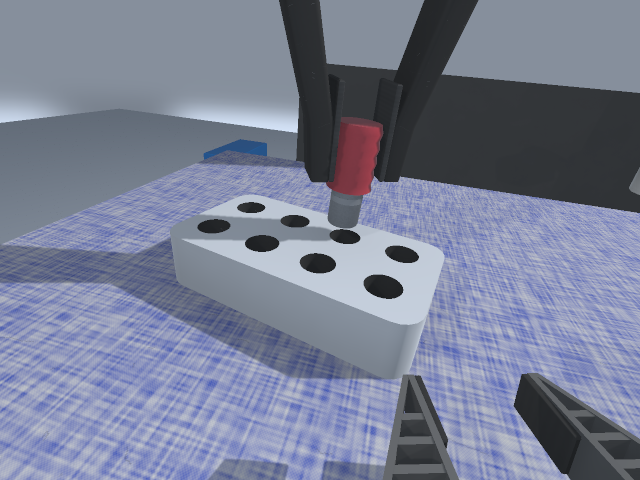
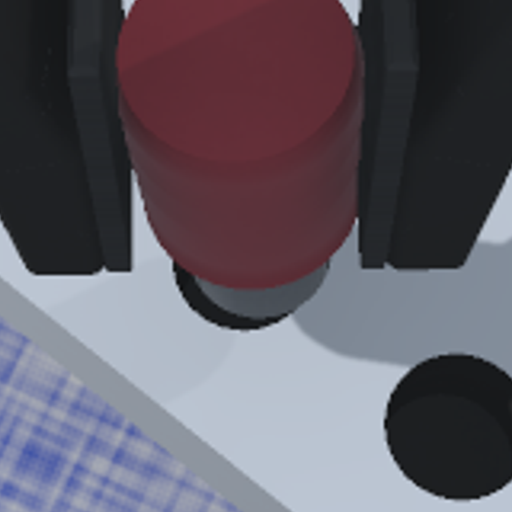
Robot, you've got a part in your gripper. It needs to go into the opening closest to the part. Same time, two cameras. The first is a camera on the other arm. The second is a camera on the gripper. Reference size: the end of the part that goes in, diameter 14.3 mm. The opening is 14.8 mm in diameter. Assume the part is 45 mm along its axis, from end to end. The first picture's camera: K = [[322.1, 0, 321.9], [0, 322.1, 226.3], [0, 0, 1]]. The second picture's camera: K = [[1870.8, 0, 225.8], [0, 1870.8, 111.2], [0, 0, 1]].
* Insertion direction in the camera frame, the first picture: [-0.08, 0.89, 0.45]
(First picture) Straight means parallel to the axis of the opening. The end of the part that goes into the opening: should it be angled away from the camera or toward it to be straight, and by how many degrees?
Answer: Toward the camera, 2°
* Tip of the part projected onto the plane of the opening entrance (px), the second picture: (261, 273)
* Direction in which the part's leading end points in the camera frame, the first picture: [-0.13, 0.87, 0.48]
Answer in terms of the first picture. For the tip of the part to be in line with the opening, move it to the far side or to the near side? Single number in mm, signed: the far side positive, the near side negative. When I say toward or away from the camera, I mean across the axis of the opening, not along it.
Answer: -1
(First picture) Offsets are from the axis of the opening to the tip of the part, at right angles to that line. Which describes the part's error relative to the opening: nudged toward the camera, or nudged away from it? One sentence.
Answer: It's nudged away from the camera.
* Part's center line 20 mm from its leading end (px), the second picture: (250, 175)
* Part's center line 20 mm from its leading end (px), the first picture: (349, 181)
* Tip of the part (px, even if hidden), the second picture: (260, 252)
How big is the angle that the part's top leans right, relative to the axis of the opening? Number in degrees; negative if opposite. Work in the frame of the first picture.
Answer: 3
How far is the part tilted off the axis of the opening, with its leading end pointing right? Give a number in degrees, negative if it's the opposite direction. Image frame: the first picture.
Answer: -3
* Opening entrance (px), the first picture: (344, 236)
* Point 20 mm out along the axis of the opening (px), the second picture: (240, 197)
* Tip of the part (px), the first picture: (342, 221)
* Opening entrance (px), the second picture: (244, 261)
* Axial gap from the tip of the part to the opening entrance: 7 mm
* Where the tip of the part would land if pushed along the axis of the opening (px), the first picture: (340, 235)
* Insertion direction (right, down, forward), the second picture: [0.03, 0.37, 0.93]
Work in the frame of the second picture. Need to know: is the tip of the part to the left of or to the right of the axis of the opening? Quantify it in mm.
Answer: 2 mm right
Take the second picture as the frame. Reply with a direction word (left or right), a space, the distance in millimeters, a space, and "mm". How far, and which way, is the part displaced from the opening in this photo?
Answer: right 2 mm
